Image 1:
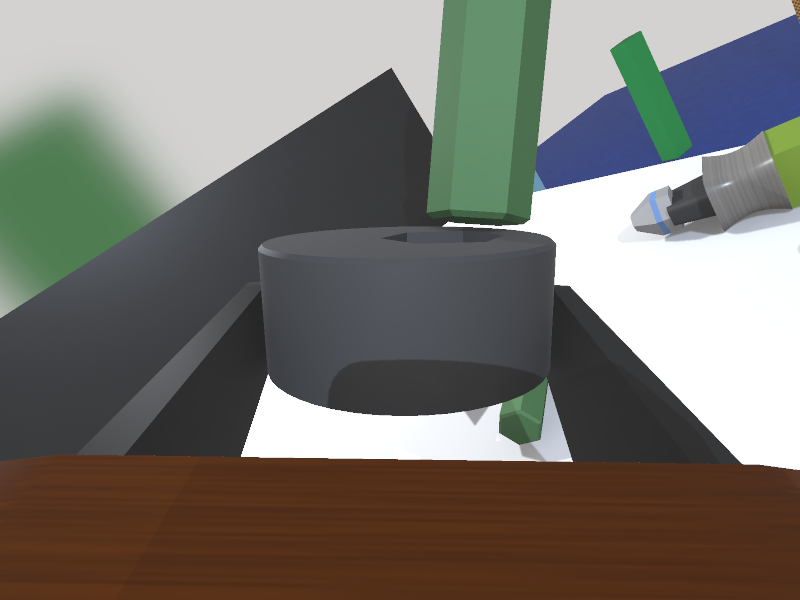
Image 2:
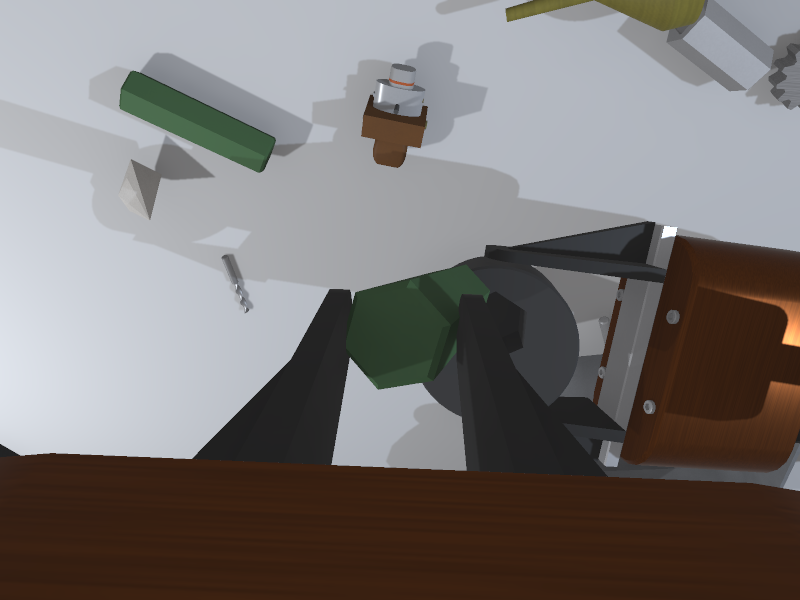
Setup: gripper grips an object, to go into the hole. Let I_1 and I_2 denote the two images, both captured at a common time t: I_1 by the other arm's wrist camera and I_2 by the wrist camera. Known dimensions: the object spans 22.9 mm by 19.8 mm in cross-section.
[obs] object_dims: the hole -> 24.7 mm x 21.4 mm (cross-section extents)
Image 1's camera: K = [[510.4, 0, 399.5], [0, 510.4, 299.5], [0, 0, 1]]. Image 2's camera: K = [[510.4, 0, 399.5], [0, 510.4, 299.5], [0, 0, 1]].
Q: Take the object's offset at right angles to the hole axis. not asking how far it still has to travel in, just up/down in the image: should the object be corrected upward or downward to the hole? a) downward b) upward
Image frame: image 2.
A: a
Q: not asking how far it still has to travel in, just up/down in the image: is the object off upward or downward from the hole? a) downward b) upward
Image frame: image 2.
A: b
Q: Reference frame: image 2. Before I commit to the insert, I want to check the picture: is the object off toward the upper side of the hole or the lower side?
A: It's off toward the upper side in the picture.
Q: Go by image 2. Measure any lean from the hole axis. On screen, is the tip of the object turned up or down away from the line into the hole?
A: down
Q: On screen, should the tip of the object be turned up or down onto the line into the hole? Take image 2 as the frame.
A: up
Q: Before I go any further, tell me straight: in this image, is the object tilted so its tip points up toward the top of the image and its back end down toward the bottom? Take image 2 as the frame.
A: No
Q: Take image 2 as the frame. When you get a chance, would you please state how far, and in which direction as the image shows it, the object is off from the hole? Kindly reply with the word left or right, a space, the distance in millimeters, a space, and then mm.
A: left 12.2 mm
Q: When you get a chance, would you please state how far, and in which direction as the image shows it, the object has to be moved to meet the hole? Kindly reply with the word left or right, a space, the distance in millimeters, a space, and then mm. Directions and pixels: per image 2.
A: right 12.2 mm
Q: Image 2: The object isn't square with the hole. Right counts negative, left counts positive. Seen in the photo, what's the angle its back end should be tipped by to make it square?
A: -8°
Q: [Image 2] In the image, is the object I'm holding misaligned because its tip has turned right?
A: Yes
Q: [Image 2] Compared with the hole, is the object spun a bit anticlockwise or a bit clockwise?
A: clockwise
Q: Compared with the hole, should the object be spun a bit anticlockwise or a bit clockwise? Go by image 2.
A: anticlockwise
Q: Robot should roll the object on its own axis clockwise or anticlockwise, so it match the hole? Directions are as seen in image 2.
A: anticlockwise
